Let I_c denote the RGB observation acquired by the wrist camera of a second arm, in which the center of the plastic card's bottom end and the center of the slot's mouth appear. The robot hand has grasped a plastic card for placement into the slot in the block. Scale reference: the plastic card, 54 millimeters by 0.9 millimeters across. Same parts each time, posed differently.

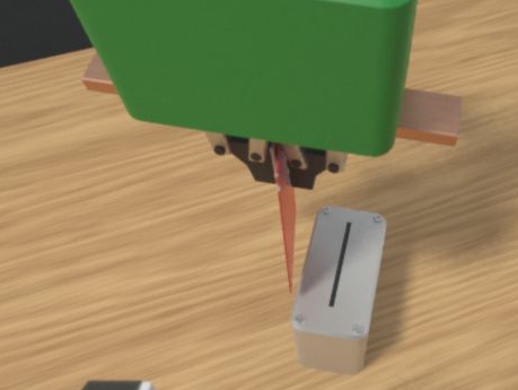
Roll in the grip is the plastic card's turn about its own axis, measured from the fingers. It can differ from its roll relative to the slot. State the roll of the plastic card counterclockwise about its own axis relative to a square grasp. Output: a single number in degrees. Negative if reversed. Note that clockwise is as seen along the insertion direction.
11

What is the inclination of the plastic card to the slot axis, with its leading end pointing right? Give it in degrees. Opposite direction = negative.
-1

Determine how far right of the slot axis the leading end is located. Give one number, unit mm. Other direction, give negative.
-25.6

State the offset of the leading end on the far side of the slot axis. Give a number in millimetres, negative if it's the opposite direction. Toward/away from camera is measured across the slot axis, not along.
3.9

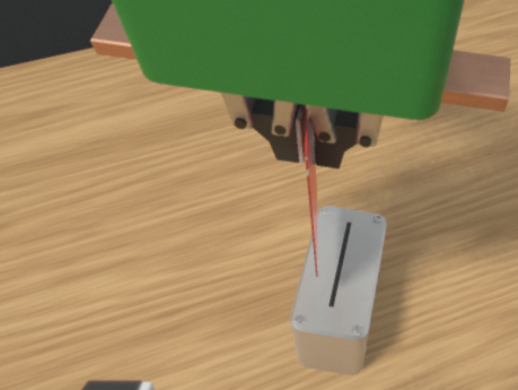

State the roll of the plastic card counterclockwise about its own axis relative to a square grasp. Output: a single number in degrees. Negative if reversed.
11

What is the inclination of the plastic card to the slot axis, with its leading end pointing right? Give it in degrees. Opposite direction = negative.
1

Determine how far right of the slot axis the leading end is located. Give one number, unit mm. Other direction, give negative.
-12.4

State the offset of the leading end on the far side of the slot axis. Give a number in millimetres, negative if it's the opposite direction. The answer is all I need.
3.2

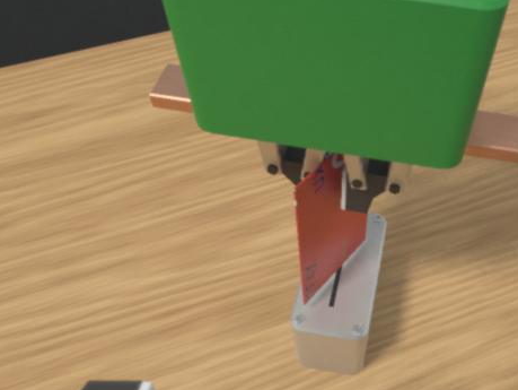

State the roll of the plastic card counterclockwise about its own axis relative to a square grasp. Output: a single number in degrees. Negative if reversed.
-26

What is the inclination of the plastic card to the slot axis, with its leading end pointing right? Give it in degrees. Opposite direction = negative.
-1

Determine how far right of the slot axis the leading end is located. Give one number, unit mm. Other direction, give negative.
-2.7

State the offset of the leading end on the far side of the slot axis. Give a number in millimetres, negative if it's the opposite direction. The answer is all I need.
-8.5

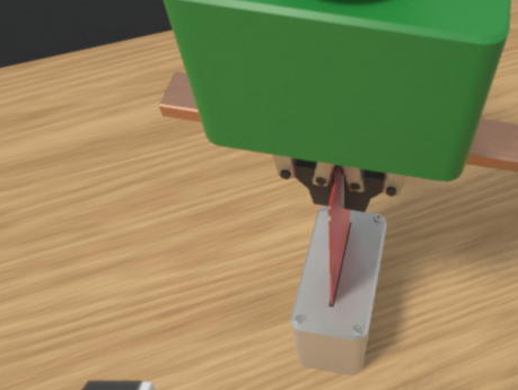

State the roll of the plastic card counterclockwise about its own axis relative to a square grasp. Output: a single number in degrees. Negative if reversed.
0

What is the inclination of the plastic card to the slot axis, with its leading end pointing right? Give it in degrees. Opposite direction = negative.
0

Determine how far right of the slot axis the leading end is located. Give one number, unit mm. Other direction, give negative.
0.0

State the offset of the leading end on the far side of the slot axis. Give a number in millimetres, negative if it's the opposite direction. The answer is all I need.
0.0

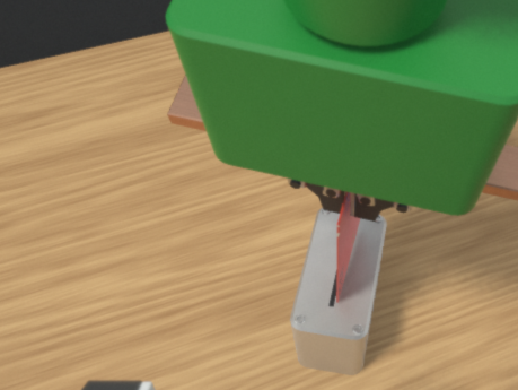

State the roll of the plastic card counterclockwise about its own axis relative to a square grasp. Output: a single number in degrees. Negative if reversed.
0

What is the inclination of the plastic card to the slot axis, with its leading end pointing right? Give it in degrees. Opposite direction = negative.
0

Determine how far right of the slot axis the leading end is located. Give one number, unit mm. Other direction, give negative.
4.7

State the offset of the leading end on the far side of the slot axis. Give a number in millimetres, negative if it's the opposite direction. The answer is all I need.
1.1

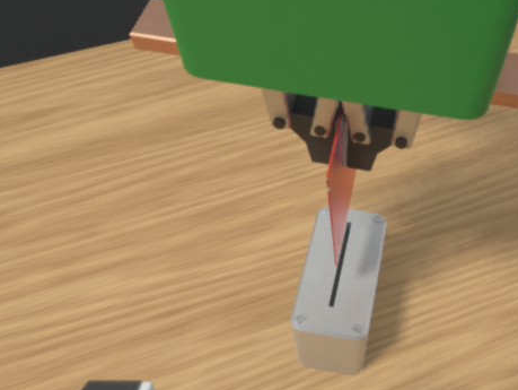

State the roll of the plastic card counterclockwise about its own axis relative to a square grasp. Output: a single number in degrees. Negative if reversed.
0

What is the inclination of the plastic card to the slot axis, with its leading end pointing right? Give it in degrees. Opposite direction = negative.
2

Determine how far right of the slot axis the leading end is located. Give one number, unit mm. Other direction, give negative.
2.4

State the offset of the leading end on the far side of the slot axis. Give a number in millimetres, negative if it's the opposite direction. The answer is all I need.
8.1

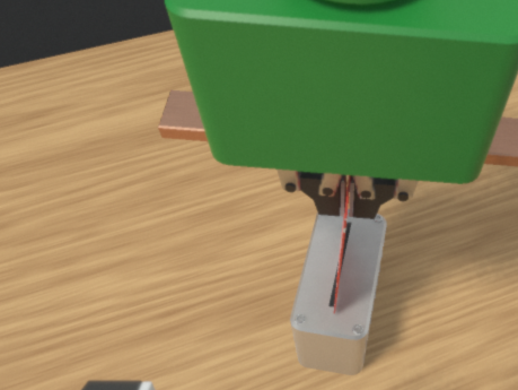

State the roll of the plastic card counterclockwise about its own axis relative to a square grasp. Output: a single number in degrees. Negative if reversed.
0

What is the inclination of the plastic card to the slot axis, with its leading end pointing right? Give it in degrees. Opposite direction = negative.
-3

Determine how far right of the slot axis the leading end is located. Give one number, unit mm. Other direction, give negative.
-1.0

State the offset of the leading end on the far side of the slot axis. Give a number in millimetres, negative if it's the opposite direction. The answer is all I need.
-6.0

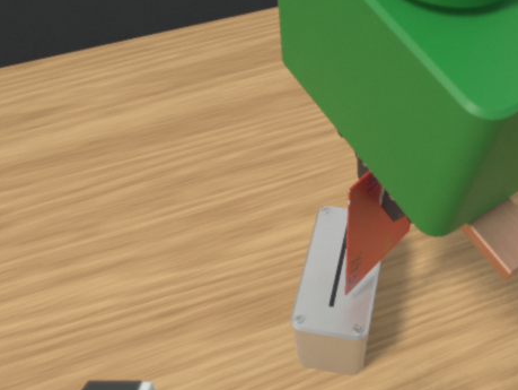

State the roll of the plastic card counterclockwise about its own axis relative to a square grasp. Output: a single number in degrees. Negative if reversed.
14

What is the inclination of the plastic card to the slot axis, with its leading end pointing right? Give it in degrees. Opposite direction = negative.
0

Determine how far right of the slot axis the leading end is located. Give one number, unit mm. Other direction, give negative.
20.6

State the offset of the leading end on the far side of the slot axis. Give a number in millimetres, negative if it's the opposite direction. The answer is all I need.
-3.1
